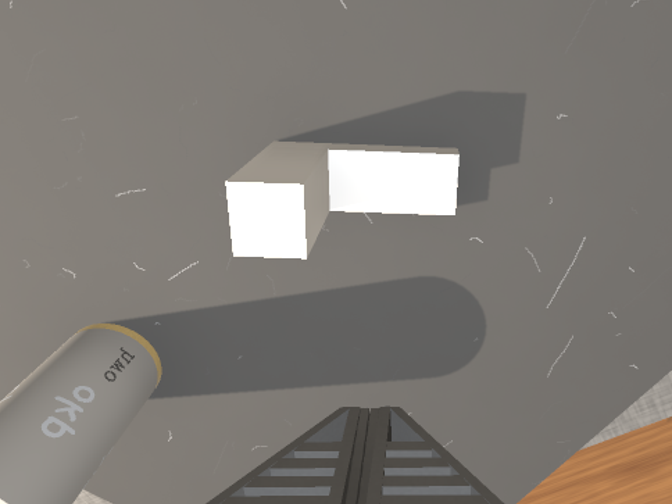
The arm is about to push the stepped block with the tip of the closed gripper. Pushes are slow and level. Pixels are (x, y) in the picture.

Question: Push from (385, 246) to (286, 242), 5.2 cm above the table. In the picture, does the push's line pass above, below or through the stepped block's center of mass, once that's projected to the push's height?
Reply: Below it

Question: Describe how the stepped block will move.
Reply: It slides, and turns clockwise by about 25° (seen from above).
